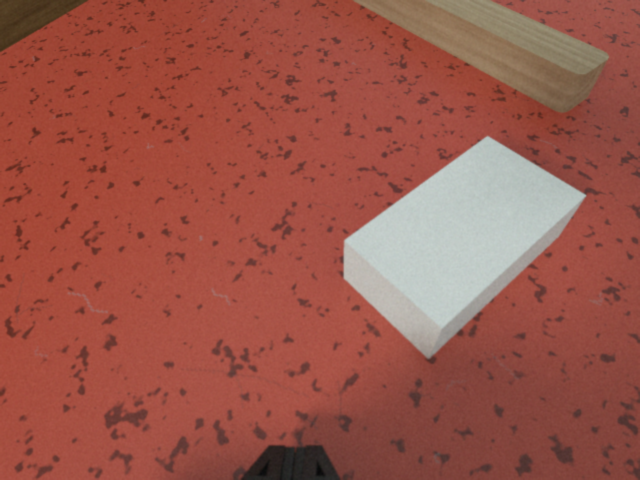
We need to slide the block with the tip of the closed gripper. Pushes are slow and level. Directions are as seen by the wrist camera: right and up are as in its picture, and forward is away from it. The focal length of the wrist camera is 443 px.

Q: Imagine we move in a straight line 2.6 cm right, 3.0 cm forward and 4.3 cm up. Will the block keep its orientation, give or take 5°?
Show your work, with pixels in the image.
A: The push goes from (296, 465) to (388, 271).
In the image, it goes mostly up.
The center of mass is at (460, 238). Projected to the push's height, it's at (457, 245).
The push's line passes left of the center of mass.
Pushing up, left of the center of mass, turns it clockwise.
Answer: No.

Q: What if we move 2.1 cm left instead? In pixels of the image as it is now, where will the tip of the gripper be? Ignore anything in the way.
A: (205, 465)

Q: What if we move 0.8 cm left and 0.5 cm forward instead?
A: (265, 452)

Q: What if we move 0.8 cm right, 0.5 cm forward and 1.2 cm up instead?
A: (329, 407)
